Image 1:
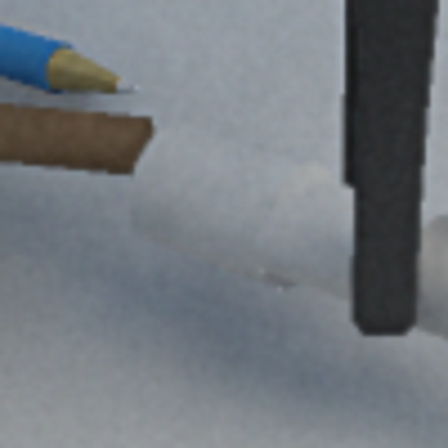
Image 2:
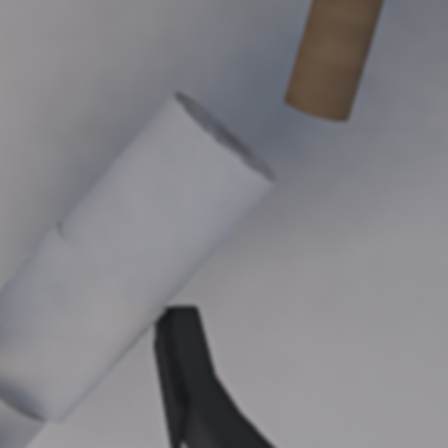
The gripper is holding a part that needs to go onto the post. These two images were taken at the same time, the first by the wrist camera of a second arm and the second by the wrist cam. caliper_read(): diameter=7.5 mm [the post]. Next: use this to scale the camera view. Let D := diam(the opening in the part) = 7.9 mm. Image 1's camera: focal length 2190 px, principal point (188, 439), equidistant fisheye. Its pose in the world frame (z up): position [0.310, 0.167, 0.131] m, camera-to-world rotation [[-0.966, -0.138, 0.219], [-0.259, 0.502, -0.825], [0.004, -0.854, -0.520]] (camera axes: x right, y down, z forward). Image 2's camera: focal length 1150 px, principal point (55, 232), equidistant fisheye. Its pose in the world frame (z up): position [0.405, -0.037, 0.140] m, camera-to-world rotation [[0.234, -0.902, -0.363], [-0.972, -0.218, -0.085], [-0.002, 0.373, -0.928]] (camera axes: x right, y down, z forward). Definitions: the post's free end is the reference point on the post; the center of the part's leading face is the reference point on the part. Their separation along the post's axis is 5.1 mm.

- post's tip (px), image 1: (146, 147)
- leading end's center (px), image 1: (168, 182)
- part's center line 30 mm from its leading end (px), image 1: (372, 250)
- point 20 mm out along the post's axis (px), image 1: (304, 164)
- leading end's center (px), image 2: (226, 135)
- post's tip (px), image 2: (316, 109)
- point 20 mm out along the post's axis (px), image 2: (265, 273)
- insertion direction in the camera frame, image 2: [0.22, -0.91, -0.36]
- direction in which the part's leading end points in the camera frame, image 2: [0.62, -0.73, -0.28]
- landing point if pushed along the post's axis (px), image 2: (239, 90)
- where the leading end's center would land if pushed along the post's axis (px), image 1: (127, 177)
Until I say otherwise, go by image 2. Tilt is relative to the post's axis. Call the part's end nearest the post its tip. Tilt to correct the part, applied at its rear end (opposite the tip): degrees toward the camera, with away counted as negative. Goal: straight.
-8°
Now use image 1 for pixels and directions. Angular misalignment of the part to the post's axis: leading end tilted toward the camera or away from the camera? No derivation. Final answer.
away
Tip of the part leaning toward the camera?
No
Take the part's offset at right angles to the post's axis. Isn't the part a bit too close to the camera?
Yes
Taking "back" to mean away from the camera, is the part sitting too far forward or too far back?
too far forward
